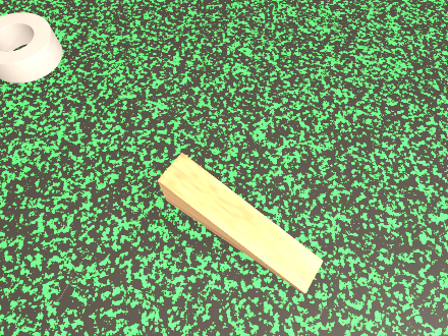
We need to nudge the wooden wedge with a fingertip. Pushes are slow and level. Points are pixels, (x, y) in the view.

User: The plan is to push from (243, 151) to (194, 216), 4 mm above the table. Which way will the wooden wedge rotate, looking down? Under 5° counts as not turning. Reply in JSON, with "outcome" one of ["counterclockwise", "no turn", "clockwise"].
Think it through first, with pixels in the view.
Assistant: In the view, it goes mostly down.
The center of mass is at (222, 212).
The push's line passes left of the center of mass.
Pushing down, left of the center of mass, turns it counterclockwise.
Answer: {"outcome": "counterclockwise"}
